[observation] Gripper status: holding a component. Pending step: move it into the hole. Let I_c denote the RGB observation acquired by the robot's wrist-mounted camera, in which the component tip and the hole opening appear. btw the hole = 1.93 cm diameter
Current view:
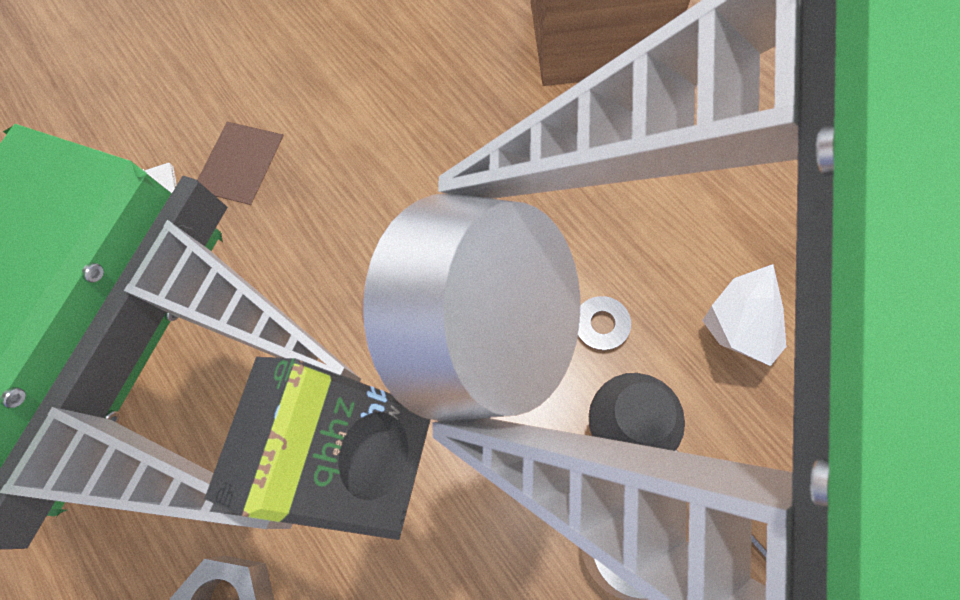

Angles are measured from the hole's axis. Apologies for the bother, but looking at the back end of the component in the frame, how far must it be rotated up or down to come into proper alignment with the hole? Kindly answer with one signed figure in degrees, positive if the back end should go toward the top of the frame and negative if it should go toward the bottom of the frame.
+3°
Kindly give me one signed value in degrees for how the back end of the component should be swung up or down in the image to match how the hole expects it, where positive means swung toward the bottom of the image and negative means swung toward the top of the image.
-3°
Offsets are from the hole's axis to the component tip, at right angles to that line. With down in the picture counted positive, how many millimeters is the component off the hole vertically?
-33.8 mm
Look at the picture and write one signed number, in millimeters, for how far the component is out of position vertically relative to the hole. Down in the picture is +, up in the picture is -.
-33.8 mm
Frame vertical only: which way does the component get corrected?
Toward the bottom
